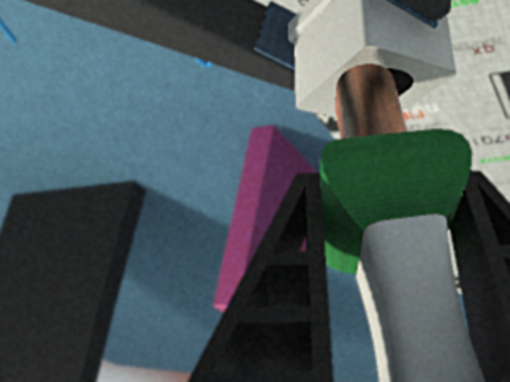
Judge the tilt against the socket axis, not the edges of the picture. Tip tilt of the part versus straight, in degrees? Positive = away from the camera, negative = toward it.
+10.1°
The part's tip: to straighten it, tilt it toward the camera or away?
Toward, by 10.1°.
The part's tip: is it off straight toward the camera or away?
Away, by 10.1°.
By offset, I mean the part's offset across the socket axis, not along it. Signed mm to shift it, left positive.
-2.4 mm
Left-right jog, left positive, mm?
-2.4 mm
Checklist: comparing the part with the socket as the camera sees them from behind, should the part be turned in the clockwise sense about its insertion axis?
Yes
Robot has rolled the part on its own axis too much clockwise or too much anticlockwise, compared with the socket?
anticlockwise
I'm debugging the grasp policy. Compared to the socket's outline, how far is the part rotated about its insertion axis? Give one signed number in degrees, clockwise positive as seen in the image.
-28.2°
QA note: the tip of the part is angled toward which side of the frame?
Left
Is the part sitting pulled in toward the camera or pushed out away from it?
Pulled in toward the camera, 8.5 mm.
